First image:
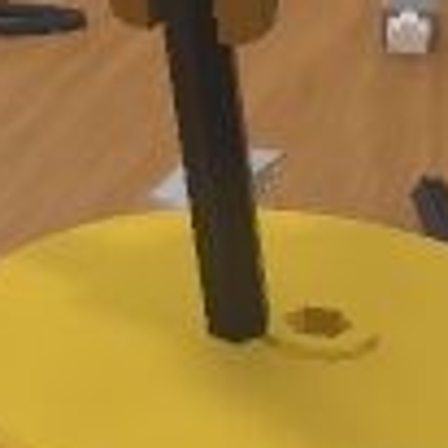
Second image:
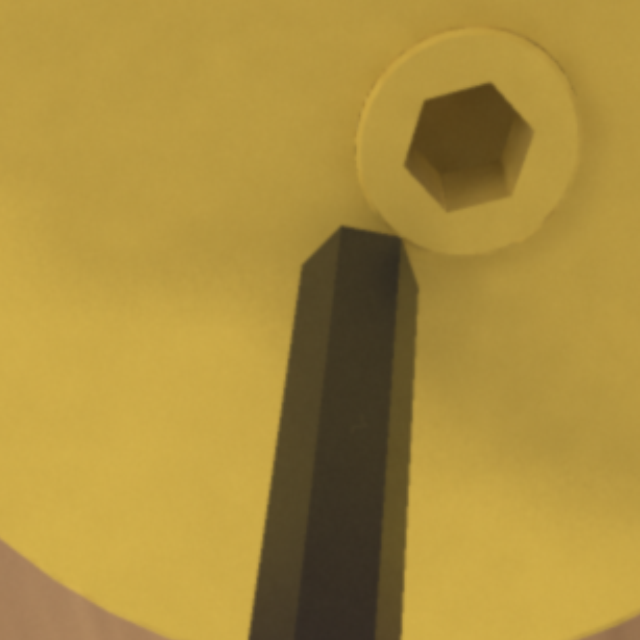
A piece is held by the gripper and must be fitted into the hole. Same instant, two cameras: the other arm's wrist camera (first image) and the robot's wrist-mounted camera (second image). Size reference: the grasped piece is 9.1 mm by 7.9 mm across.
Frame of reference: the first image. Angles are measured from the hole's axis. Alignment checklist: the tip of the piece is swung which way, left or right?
right
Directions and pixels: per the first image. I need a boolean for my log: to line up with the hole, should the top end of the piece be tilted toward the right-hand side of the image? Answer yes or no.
yes
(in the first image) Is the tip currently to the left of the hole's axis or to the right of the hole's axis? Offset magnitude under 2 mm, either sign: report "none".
left
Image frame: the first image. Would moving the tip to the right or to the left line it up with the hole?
right
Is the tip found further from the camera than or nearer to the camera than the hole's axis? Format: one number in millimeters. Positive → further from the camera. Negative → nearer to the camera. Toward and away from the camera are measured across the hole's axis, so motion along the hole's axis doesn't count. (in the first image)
-5.3
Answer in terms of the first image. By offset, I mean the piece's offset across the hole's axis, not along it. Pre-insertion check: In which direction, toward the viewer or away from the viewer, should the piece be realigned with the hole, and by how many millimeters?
Away from the viewer, 5.3 mm
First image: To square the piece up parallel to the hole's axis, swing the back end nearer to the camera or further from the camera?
further
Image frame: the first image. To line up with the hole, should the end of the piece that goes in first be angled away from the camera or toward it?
toward
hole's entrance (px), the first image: (318, 321)
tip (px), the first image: (239, 326)
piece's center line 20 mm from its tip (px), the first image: (221, 194)
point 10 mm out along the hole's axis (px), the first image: (321, 250)
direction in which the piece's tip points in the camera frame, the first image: [0.15, 0.94, 0.31]
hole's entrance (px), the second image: (468, 148)
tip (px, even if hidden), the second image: (360, 272)
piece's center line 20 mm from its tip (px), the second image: (345, 432)
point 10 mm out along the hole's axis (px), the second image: (477, 185)
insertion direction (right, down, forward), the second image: [0.08, -0.53, 0.84]
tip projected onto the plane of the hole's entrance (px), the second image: (360, 268)
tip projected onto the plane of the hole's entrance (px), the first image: (239, 333)
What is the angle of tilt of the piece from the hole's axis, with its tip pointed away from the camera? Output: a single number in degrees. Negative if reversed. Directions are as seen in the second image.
-13
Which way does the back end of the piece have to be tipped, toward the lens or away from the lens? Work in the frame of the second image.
Toward the lens
